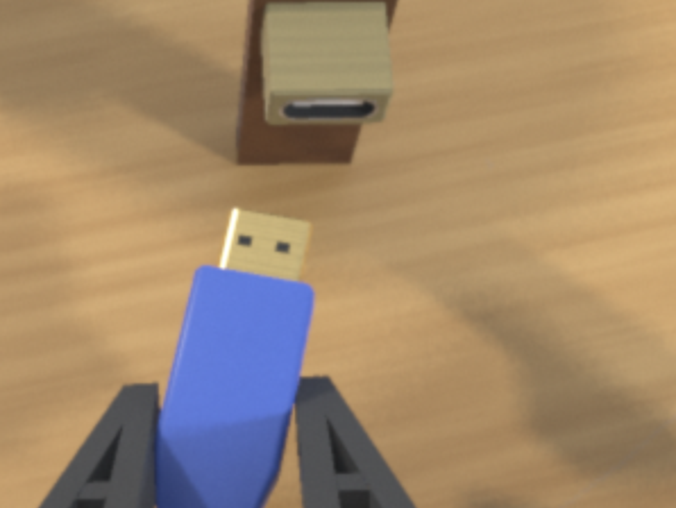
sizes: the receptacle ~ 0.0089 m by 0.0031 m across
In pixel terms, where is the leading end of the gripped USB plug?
(270, 217)
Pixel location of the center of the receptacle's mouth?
(328, 109)
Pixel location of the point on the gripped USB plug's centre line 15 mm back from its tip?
(238, 363)
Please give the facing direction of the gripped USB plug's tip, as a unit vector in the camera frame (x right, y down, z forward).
[0.23, -0.92, 0.31]
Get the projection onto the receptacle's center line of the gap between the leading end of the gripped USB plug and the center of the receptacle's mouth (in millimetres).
9.3
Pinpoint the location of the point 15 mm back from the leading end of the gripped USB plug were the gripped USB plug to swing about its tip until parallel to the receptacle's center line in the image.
(278, 364)
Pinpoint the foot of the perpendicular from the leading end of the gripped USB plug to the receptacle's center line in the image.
(335, 195)
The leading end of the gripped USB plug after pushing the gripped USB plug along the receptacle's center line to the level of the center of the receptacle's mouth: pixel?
(266, 134)
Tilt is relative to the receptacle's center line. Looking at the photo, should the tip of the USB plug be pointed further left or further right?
It should be pointed further left.
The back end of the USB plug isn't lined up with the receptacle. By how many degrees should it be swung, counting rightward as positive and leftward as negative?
+14.3°
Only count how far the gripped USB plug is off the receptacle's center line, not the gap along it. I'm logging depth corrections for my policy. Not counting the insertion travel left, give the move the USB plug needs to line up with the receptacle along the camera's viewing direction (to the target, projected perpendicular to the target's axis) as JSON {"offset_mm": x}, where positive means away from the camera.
{"offset_mm": -3.7}
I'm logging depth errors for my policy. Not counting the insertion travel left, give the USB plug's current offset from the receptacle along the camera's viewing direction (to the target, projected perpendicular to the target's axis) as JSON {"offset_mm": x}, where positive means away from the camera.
{"offset_mm": 3.7}
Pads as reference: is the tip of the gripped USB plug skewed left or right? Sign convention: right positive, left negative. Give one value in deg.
+14.2
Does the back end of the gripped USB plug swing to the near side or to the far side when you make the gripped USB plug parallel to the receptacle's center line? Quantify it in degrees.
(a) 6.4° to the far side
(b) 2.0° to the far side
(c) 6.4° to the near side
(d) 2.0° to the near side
d
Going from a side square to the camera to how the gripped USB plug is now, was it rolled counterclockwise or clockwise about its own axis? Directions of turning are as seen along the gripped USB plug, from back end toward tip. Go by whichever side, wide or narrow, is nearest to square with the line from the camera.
Counterclockwise
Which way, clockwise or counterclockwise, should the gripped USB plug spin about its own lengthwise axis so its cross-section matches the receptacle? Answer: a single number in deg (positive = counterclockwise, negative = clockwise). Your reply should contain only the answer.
-4.8
